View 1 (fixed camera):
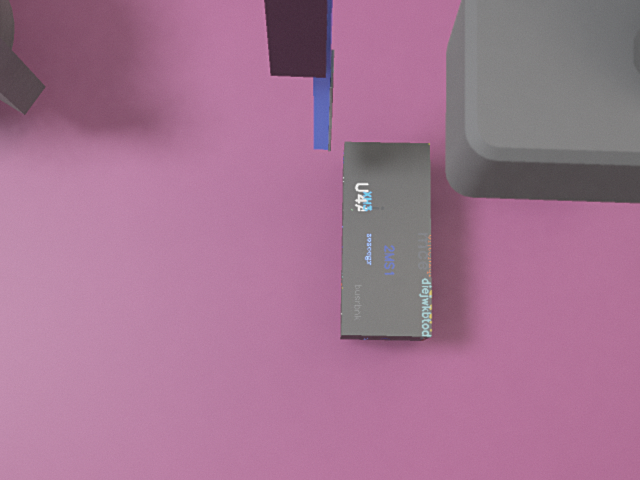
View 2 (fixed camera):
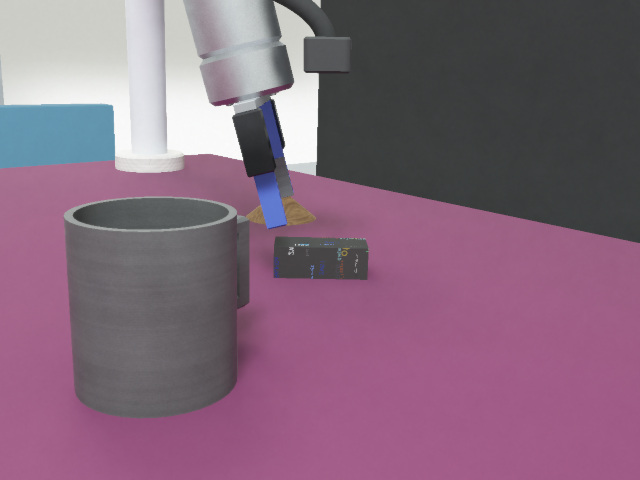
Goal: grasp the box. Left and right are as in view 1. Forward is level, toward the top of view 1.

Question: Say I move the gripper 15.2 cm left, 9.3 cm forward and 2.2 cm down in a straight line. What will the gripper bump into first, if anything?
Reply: The mug
